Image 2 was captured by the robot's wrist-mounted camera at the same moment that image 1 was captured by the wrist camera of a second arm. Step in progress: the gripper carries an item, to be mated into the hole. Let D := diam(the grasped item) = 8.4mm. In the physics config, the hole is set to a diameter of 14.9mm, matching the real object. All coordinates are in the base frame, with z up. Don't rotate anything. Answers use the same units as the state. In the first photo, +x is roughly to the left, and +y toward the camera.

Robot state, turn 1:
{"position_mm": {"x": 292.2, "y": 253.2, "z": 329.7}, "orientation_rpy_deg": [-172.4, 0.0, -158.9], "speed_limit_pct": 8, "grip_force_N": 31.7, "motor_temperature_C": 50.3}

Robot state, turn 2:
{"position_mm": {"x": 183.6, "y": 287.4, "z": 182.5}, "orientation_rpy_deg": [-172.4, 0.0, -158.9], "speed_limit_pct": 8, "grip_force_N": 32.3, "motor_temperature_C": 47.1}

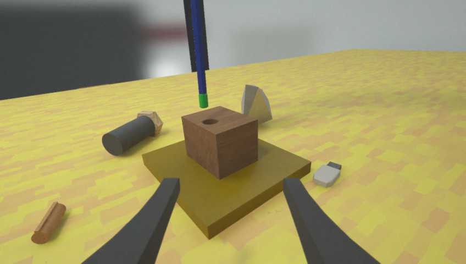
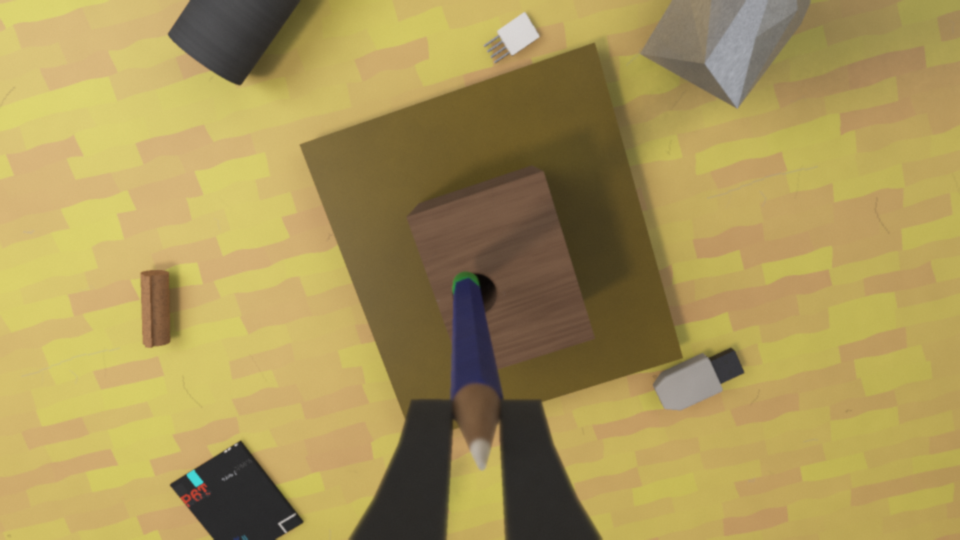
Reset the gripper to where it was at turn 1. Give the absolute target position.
{"x": 292.2, "y": 253.2, "z": 329.7}
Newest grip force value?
32.3 N
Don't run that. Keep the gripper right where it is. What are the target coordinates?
{"x": 183.6, "y": 287.4, "z": 182.5}
